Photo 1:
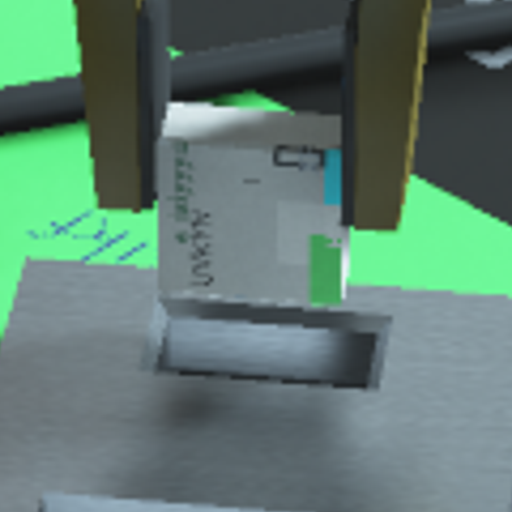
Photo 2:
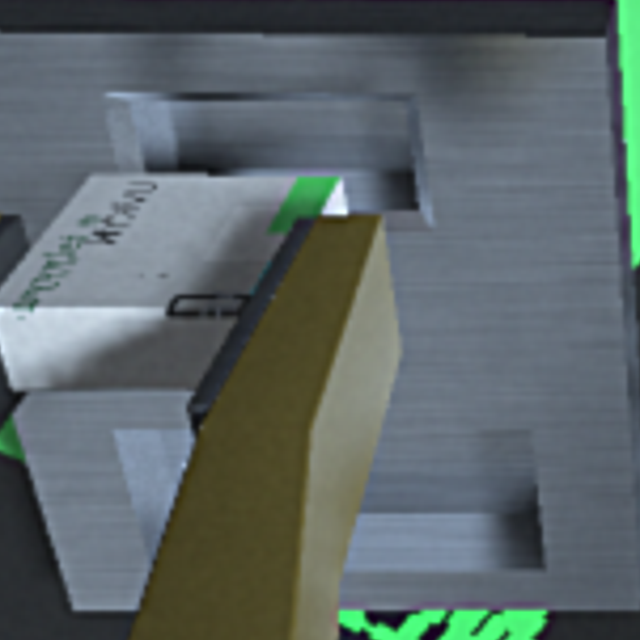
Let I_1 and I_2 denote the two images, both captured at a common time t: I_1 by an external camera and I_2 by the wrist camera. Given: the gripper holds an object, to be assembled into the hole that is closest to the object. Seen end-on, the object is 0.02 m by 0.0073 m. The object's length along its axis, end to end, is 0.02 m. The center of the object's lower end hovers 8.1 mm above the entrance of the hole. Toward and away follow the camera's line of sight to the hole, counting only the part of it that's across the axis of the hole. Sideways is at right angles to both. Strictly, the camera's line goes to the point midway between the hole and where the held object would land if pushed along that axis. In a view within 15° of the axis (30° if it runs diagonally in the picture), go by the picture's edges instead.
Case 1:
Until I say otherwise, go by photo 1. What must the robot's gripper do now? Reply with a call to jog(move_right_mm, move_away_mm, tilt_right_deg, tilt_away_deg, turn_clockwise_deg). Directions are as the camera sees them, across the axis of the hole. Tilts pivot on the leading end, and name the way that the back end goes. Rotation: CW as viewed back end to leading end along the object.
jog(1.3, -0.2, 0, 0, 0)
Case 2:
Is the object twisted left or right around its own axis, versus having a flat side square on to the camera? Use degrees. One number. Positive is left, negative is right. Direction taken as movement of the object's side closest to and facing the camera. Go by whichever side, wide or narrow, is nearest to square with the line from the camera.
+7.8
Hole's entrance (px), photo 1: (266, 343)
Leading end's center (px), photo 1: (254, 281)
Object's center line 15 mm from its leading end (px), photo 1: (254, 166)
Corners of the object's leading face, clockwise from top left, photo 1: (172, 257), (344, 271), (336, 306), (163, 291)
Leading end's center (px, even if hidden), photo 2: (226, 211)
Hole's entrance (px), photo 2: (272, 164)
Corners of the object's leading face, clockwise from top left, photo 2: (101, 177), (337, 178), (348, 244), (117, 243)
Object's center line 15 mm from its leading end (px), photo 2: (162, 313)
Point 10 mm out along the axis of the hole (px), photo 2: (235, 223)
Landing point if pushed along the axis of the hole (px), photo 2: (256, 164)
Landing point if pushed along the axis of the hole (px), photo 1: (254, 342)
